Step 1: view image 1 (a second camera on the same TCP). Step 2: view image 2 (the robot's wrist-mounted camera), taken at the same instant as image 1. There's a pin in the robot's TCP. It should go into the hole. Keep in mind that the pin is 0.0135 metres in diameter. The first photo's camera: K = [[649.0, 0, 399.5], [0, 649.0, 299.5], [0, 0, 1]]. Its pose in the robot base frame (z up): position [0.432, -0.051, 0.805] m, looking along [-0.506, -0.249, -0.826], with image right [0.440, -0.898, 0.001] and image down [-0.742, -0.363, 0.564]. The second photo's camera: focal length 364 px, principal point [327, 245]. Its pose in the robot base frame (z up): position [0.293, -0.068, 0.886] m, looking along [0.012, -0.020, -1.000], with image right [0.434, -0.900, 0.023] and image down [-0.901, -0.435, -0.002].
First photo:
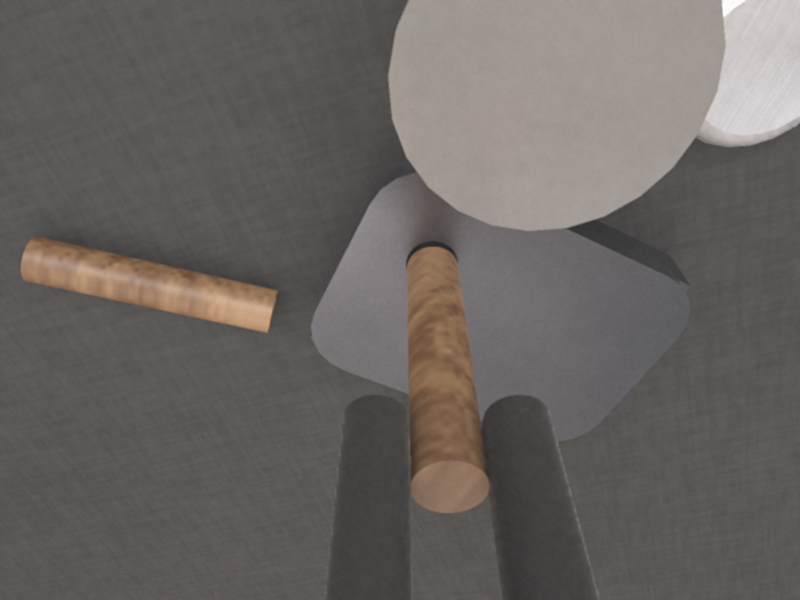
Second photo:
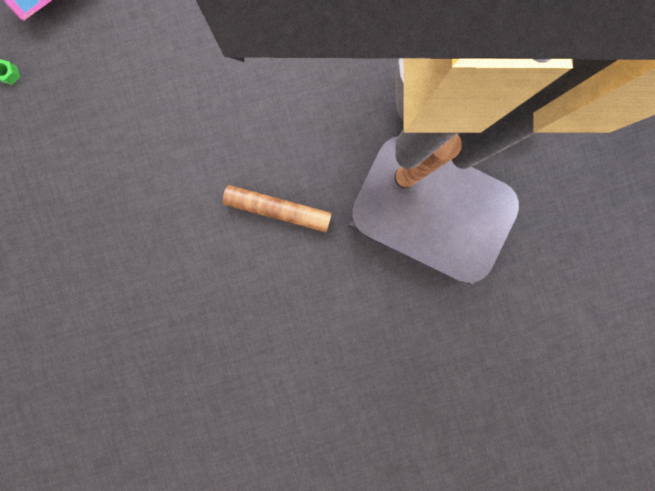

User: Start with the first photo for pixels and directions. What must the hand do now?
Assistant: It's lined up and straight, so push it straight in.
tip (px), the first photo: [432, 269]
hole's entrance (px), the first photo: [432, 263]
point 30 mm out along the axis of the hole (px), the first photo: [437, 332]
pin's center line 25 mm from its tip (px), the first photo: [437, 326]
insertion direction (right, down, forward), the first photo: [0.00, -0.56, 0.83]
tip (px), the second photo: [406, 176]
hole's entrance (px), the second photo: [405, 177]
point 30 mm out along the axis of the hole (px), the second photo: [418, 166]
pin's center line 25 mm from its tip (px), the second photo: [417, 167]
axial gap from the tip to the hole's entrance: 2.7 mm
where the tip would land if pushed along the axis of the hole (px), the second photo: [405, 177]
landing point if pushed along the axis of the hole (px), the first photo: [432, 264]
